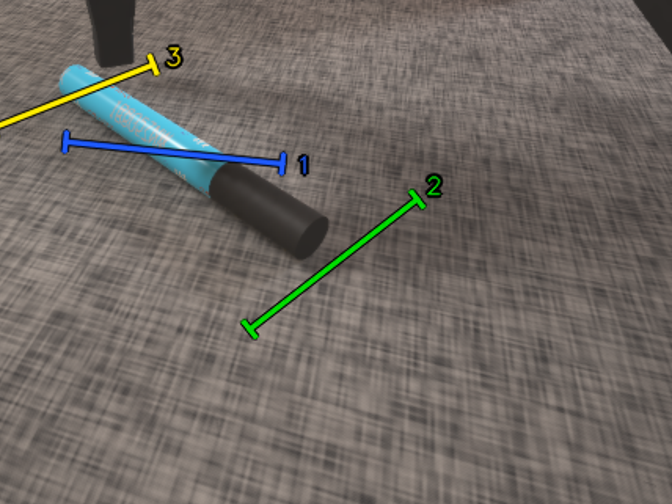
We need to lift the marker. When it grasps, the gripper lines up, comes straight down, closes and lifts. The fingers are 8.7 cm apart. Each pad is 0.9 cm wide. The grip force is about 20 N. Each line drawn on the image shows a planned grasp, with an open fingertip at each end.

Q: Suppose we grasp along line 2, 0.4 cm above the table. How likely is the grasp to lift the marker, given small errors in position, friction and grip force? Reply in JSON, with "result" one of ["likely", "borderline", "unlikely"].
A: {"result": "unlikely"}
